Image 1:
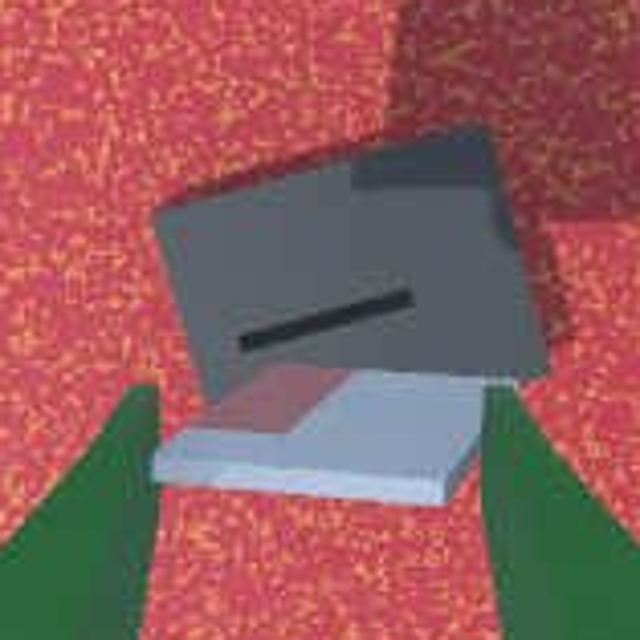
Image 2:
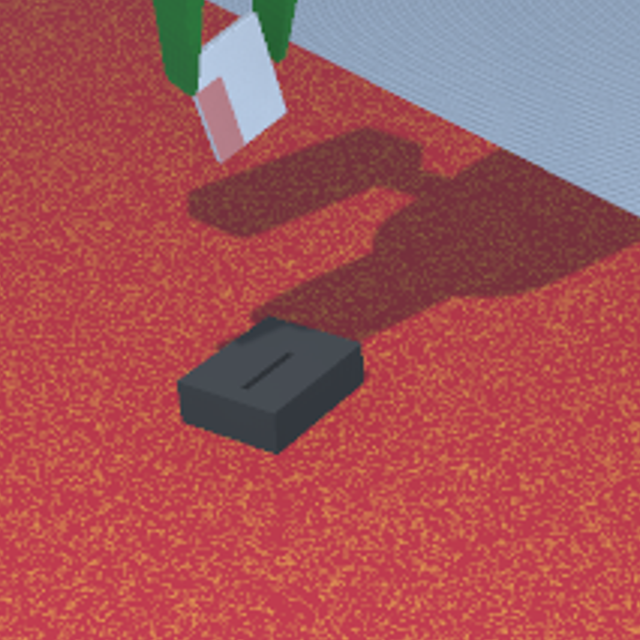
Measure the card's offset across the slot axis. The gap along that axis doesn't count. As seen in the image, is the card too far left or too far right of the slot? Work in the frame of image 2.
Too far right
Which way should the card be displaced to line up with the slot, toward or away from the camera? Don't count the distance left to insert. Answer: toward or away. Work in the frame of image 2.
toward
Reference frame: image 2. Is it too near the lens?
No
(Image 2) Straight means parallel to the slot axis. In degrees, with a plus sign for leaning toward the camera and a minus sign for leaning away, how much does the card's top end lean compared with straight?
+18°
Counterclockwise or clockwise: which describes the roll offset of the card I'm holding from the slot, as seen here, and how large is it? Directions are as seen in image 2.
Clockwise, 16°.
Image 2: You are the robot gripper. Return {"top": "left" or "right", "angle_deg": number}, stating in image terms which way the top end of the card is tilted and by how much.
{"top": "left", "angle_deg": 12}
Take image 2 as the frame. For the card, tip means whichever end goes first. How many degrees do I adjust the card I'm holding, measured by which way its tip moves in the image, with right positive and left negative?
-12°
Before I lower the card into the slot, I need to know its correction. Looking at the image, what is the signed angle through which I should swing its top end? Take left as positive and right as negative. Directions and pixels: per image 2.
-12°
